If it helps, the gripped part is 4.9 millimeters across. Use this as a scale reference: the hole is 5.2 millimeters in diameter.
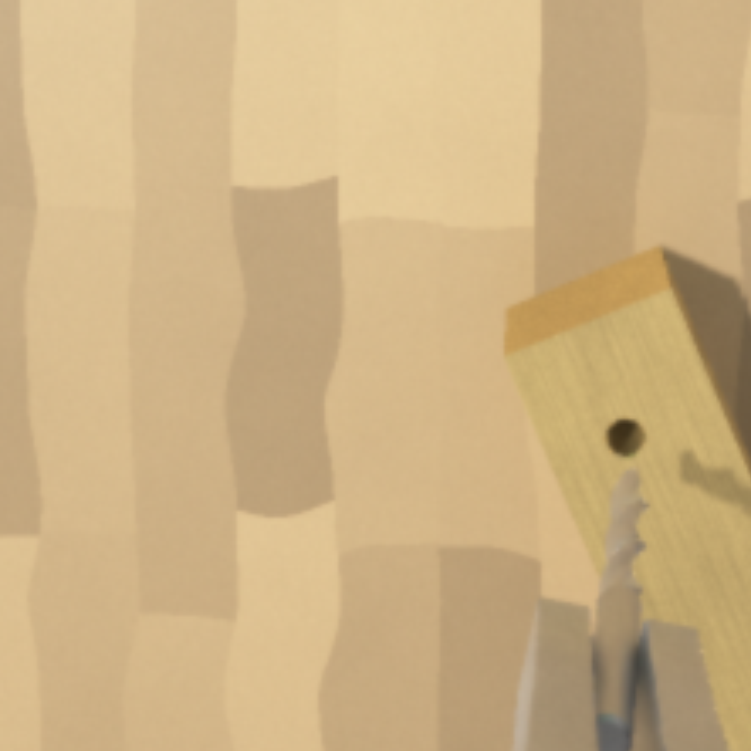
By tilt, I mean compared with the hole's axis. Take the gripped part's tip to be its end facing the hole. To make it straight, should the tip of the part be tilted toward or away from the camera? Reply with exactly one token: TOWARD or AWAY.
TOWARD
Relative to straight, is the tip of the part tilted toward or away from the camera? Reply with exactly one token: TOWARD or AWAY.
AWAY
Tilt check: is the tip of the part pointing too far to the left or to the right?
right
